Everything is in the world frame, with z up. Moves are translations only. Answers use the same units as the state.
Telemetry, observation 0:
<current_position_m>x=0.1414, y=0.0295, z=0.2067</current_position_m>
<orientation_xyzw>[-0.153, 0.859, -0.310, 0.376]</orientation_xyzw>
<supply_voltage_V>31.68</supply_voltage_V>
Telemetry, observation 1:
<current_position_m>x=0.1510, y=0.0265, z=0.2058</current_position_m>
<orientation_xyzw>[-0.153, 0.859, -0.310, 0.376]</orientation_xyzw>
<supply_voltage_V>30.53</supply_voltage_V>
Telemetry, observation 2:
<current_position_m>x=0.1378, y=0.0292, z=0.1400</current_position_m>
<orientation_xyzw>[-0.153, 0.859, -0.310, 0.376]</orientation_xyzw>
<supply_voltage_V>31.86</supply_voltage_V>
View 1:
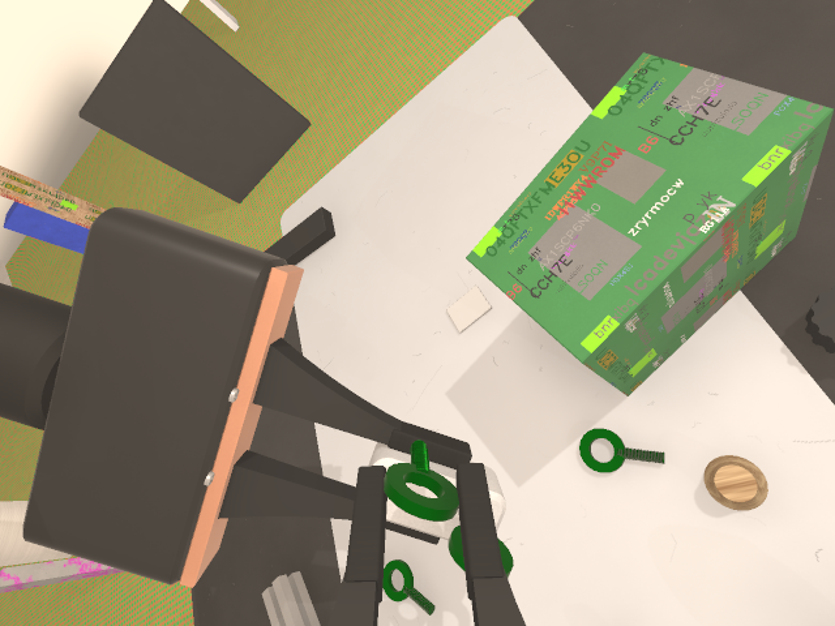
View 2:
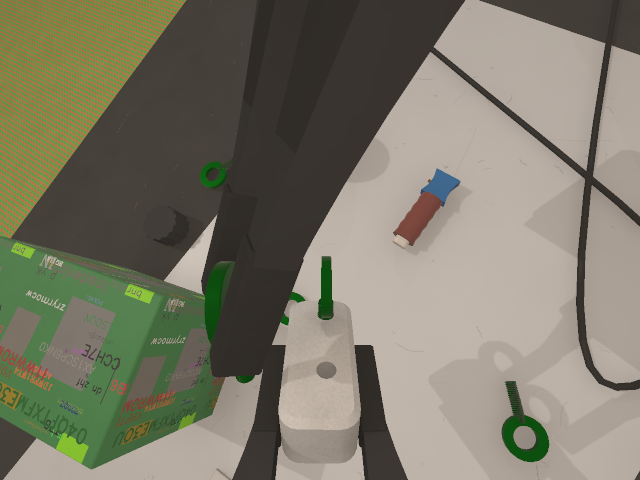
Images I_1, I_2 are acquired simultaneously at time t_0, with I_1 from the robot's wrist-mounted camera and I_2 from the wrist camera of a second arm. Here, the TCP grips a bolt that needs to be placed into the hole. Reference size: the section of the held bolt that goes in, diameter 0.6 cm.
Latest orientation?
[-0.153, 0.859, -0.310, 0.376]
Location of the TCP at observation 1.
x=0.1510, y=0.0265, z=0.2058
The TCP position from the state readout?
x=0.1378, y=0.0292, z=0.1400
